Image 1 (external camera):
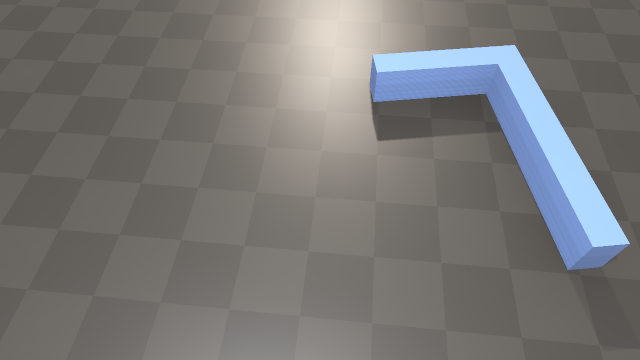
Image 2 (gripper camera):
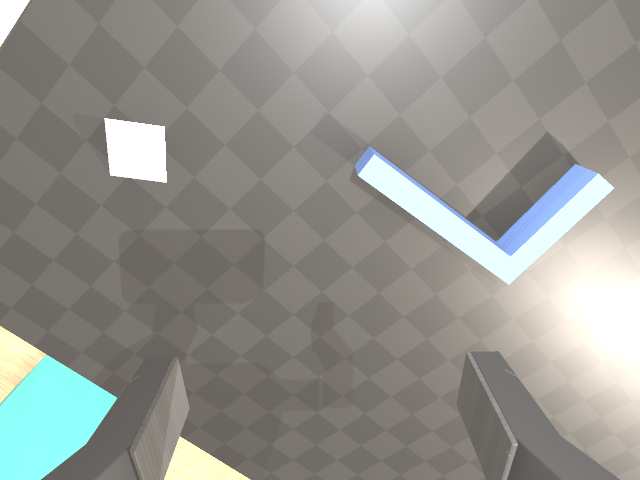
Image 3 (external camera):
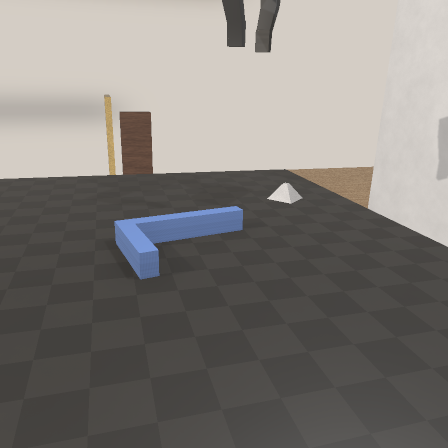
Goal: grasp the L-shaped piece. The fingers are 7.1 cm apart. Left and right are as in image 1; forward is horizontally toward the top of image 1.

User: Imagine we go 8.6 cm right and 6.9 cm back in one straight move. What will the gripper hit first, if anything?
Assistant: Nothing
